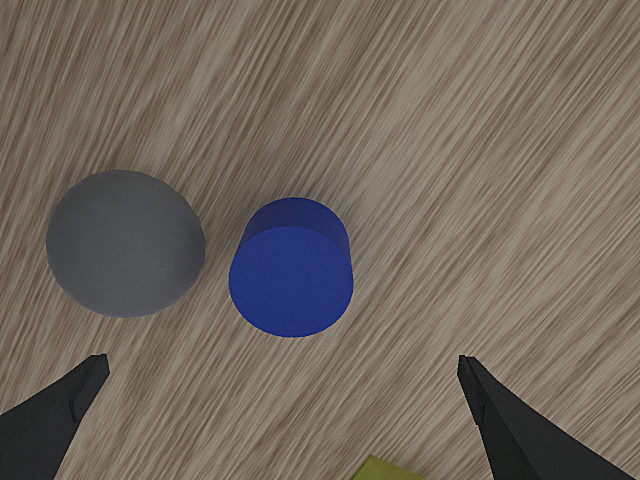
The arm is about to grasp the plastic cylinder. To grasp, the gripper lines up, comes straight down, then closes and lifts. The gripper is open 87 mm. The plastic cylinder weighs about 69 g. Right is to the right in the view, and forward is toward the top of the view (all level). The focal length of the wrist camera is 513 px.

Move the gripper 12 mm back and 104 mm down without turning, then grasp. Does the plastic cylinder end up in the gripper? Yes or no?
Yes

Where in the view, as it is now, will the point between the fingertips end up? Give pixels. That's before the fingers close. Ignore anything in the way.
(300, 244)

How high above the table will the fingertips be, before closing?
15 mm

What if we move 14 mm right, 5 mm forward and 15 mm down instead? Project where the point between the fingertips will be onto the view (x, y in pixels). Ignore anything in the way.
(337, 316)

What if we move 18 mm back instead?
(284, 420)

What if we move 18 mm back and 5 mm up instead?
(283, 433)

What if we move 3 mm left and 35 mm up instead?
(254, 478)
